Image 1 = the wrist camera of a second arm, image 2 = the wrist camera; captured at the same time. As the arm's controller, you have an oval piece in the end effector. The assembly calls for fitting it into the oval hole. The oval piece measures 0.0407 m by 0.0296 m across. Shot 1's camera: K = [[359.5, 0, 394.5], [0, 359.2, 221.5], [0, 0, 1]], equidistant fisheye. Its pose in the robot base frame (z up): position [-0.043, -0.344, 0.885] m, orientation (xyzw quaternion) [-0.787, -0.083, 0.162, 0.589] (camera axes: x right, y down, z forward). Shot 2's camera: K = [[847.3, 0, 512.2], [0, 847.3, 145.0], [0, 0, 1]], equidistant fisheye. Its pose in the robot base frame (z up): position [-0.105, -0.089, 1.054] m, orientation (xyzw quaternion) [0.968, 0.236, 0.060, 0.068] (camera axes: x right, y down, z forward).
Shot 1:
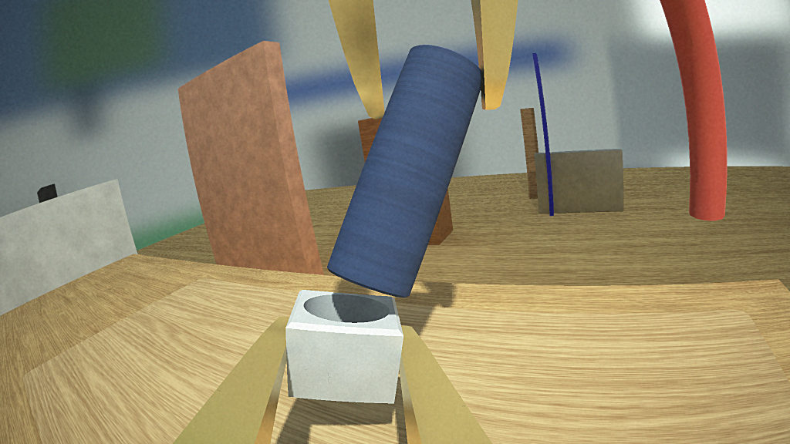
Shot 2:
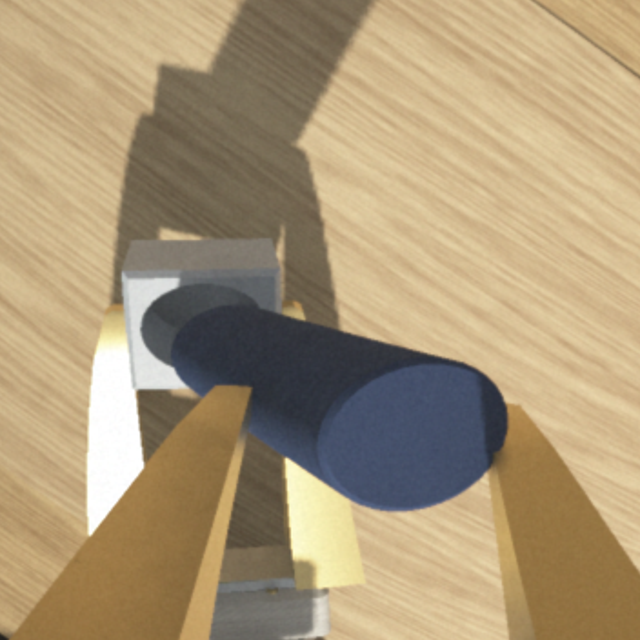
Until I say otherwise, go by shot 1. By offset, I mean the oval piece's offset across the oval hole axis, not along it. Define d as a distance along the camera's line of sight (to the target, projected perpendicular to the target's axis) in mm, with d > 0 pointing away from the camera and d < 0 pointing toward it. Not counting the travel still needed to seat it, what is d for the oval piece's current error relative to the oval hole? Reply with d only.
-2.2
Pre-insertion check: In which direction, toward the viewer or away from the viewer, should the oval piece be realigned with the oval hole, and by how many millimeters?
Away from the viewer, 2.2 mm
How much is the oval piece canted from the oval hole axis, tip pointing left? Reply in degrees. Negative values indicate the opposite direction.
15
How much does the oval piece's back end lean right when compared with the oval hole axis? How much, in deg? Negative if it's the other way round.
15
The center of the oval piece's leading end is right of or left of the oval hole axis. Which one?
Right
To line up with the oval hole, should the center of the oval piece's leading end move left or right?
Left
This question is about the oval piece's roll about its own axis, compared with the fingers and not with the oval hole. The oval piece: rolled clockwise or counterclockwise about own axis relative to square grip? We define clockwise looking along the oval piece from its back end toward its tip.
Counterclockwise
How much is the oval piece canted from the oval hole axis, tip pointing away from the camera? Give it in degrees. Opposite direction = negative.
-13
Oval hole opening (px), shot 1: [346, 307]
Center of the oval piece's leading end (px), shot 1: [367, 283]
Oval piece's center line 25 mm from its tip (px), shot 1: [385, 233]
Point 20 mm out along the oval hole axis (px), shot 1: [349, 269]
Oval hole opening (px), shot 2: [204, 329]
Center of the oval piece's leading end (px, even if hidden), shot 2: [234, 352]
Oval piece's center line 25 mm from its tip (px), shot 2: [259, 364]
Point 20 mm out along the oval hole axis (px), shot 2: [204, 352]
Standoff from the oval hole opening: 14.3 mm
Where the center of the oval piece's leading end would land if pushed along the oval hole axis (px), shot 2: [232, 335]
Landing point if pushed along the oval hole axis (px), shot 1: [365, 311]
